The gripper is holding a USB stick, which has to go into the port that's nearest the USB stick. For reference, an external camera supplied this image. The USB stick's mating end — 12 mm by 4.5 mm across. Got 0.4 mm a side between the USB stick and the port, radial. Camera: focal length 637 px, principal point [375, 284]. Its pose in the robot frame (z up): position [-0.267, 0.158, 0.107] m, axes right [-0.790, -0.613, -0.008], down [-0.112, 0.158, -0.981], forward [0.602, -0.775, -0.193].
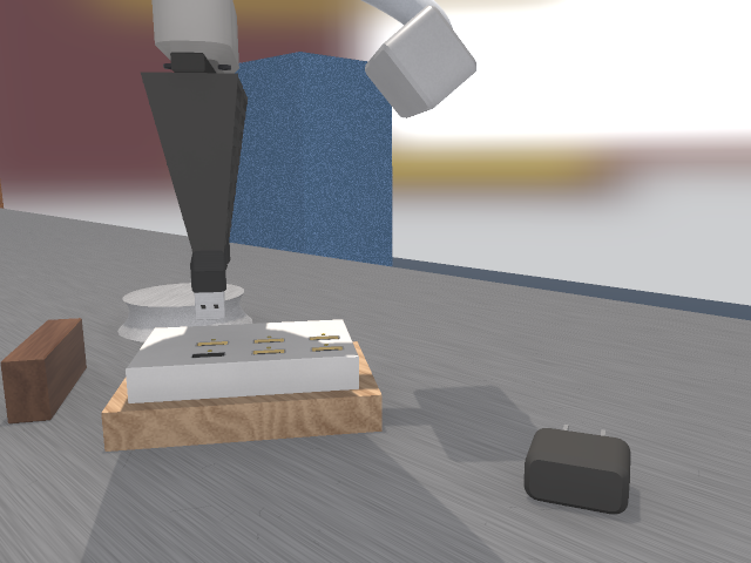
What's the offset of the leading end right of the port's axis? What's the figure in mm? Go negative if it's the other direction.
0.1
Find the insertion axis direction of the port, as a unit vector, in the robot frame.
[0.00, 0.00, -1.00]
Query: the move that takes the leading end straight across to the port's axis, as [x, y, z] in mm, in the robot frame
[-0.2, 0.2, 0.0]
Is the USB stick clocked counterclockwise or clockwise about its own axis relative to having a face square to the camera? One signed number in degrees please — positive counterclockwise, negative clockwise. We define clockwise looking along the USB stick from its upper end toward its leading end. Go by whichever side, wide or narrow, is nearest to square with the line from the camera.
-6
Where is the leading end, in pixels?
[211, 318]
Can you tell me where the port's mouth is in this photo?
[212, 343]
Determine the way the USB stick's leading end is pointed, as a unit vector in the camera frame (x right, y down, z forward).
[0.01, 0.98, 0.19]
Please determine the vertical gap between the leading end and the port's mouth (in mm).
11.1 mm
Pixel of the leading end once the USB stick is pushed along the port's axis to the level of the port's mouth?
[212, 343]
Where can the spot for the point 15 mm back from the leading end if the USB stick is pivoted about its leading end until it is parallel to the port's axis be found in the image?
[209, 283]
